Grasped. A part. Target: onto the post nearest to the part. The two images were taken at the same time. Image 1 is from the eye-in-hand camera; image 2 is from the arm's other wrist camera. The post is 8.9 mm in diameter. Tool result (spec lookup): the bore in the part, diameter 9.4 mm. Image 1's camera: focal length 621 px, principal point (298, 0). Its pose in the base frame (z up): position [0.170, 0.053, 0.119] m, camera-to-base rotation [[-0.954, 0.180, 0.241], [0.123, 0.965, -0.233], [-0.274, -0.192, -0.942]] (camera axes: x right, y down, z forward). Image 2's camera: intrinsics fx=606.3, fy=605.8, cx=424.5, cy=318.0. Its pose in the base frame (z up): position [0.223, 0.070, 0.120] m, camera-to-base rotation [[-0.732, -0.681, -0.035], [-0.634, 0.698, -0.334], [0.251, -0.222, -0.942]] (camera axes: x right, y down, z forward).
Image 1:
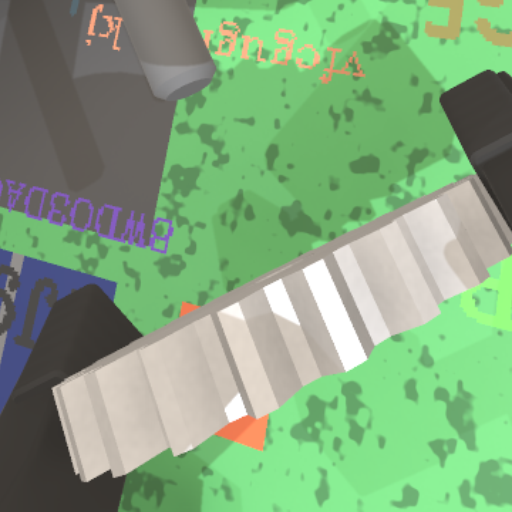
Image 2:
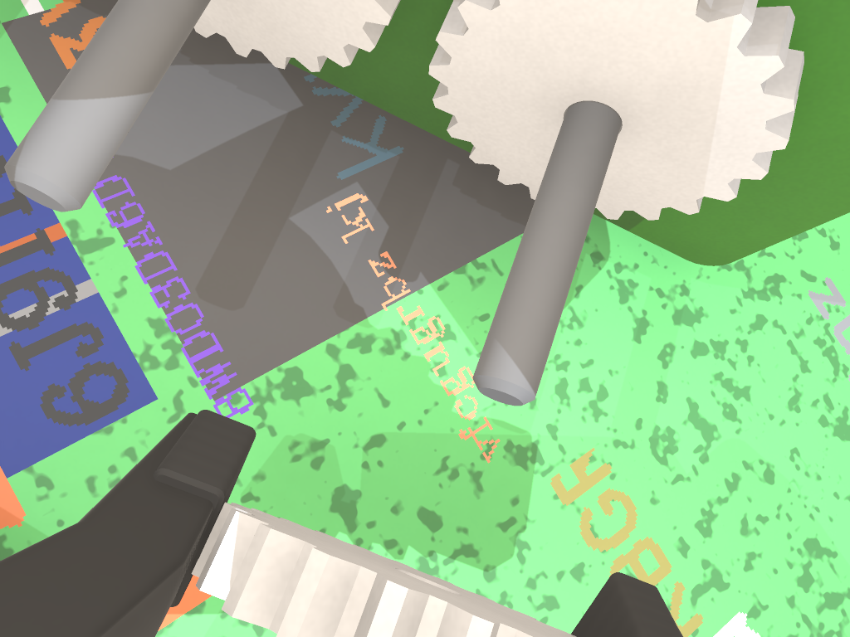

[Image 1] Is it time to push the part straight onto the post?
No. Move the part 0.0013 m left and 0.0035 m closer to the camera. Then guide it straight on.
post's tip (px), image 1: (189, 89)
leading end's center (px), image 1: (280, 270)
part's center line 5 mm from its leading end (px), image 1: (296, 311)
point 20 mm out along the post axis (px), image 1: (252, 235)
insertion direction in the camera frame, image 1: [-0.44, -0.85, 0.30]
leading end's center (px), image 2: (428, 581)
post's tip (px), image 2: (500, 397)
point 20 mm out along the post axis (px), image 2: (451, 544)
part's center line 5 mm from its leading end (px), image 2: (414, 622)
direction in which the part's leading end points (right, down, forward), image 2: [0.35, -0.88, 0.33]
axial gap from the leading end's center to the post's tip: 0.0252 m
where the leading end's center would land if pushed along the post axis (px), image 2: (490, 399)
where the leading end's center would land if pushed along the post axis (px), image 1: (200, 91)
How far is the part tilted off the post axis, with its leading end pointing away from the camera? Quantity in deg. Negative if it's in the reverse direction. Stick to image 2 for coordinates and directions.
2
